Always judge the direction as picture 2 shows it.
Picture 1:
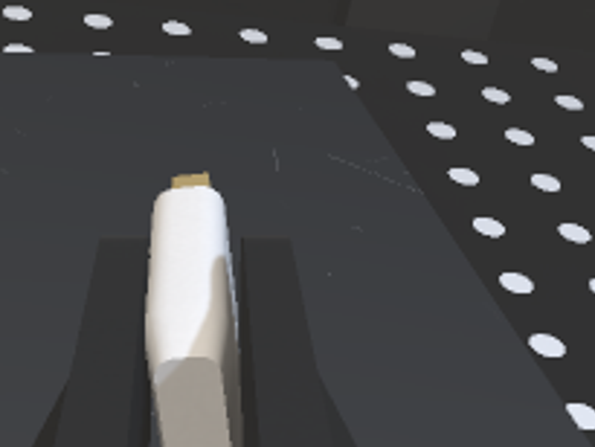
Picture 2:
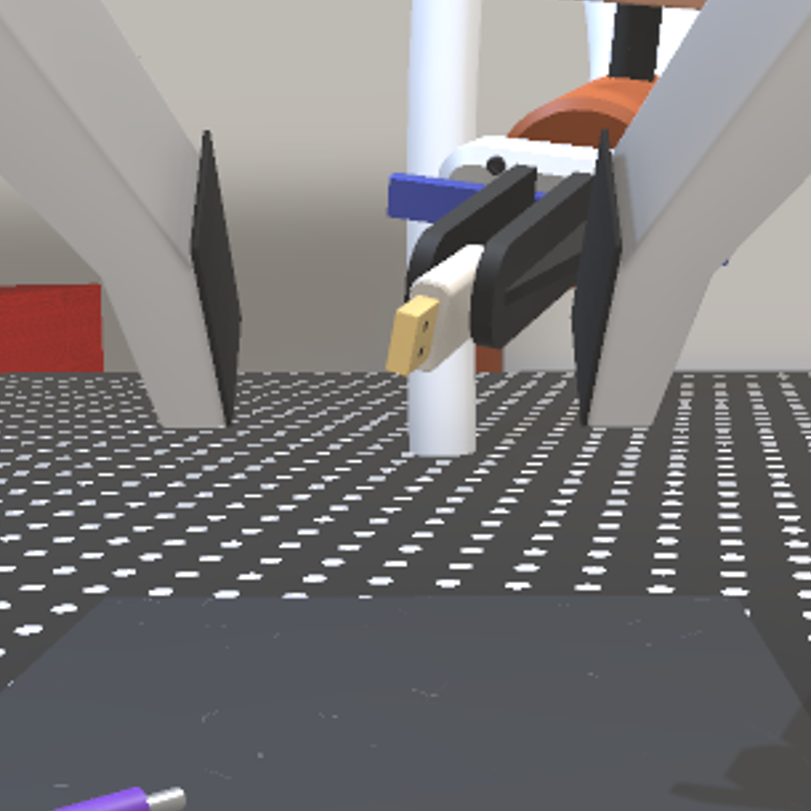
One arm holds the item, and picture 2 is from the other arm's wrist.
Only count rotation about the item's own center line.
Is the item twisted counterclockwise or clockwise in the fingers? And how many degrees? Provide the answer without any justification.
7° clockwise
